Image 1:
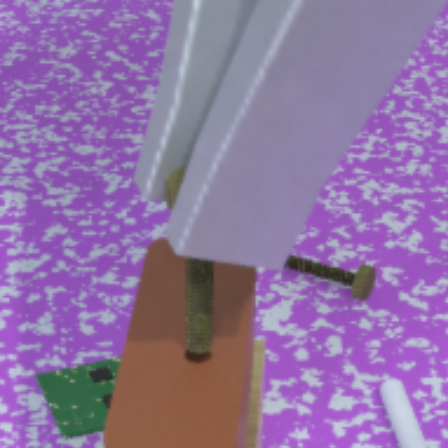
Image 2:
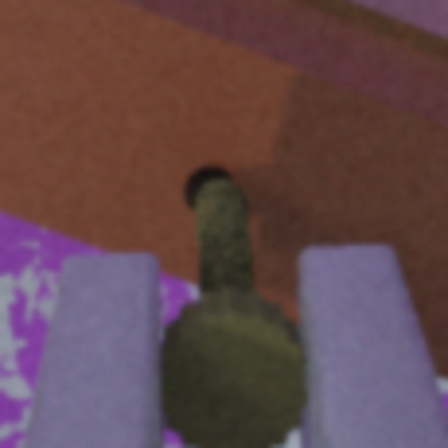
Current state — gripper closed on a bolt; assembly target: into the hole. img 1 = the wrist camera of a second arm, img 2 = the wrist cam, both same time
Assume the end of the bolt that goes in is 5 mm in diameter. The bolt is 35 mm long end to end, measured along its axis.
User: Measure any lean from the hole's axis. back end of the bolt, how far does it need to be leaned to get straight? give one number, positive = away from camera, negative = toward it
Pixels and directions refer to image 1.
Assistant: +2°
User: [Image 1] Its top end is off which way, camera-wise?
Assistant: Toward the camera.
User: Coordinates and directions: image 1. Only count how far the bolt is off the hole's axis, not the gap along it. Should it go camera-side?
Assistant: Yes.
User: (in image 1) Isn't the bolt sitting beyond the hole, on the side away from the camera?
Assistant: Yes
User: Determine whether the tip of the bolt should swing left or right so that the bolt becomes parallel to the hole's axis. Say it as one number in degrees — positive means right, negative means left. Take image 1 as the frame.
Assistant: 1
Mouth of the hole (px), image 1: x=197, y=354
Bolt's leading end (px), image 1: x=199, y=345
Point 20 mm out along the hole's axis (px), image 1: x=197, y=263
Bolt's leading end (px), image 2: x=221, y=202
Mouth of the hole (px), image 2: x=210, y=191
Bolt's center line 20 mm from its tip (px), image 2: x=227, y=298
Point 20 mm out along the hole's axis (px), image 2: x=223, y=284
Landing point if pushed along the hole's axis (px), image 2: x=220, y=197
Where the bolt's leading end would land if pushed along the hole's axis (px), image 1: x=199, y=351
